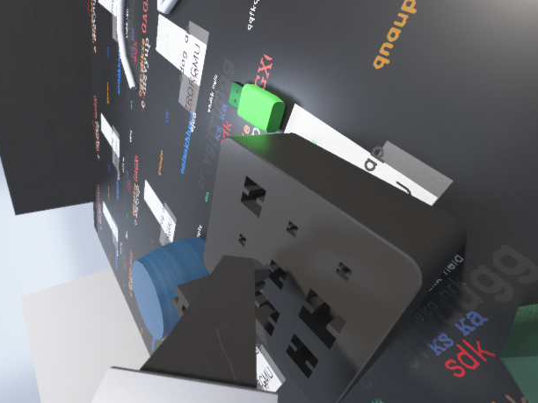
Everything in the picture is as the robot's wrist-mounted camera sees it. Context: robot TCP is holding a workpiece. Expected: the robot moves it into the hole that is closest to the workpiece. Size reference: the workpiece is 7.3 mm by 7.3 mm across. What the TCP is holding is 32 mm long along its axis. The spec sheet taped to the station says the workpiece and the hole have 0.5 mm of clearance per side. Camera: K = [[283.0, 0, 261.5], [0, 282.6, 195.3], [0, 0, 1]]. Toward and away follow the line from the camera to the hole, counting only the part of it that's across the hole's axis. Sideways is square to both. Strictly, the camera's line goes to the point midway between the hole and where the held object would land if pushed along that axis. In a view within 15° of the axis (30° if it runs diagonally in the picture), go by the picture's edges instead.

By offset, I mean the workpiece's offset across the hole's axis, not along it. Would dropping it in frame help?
Yes

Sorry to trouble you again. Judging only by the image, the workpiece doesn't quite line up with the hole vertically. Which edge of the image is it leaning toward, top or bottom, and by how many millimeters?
Top, 2.7 mm

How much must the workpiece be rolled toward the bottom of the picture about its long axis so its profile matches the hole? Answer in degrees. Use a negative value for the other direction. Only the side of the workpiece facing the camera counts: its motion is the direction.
0.0

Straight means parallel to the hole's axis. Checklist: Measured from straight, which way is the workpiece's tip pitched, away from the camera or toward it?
The tip is pitched 6.7° away from the camera.

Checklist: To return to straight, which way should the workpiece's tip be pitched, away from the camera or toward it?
The tip should be pitched 6.7° toward the camera.

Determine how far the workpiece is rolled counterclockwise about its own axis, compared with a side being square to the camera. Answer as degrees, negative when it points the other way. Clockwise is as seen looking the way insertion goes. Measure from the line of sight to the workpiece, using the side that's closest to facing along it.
35.1

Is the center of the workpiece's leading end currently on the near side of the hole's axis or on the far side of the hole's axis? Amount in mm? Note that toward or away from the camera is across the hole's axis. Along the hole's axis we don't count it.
far side, 2.0 mm

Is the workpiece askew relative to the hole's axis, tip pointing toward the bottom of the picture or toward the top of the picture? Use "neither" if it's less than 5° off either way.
neither

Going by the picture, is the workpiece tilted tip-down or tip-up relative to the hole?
tip-down

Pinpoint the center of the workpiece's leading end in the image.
[260, 273]

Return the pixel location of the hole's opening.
[276, 274]

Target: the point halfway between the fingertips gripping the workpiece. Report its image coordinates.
[240, 280]

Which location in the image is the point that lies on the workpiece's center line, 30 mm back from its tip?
[185, 301]

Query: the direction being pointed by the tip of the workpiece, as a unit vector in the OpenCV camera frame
[0.70, -0.07, 0.71]

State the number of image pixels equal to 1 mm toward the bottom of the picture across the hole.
2.9

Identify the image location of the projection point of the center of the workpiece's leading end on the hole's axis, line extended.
[266, 279]

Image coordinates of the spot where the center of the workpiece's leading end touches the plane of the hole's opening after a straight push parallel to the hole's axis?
[270, 269]

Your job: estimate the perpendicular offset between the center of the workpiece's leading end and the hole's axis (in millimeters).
3.4 mm
